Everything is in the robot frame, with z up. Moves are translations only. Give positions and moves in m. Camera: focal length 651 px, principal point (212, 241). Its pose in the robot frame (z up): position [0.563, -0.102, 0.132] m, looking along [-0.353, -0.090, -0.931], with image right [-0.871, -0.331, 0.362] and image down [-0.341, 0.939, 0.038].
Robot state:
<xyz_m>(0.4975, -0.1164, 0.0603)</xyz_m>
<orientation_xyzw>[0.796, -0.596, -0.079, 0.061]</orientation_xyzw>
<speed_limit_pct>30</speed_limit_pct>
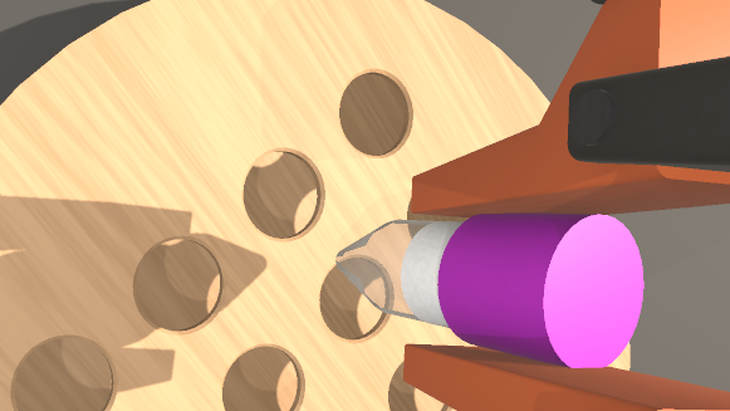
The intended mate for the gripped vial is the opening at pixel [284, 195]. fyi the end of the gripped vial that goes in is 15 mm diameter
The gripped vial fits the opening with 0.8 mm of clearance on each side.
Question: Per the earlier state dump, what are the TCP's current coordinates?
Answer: (0.4975, -0.1164, 0.0603)
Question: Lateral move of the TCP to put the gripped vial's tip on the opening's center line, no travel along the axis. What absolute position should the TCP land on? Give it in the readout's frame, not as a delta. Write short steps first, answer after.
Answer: Now at (0.4975, -0.1164, 0.0603)
Move by (0.0093, -0.0089, 0.0000)
x: 0.4975 + 0.0093 = 0.5068
y: -0.1164 - 0.0089 = -0.1253
z: 0.0603 + 0.0000 = 0.0603
Answer: (0.5068, -0.1253, 0.0603)
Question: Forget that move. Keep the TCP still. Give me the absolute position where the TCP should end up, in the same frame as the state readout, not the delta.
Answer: (0.4975, -0.1164, 0.0603)
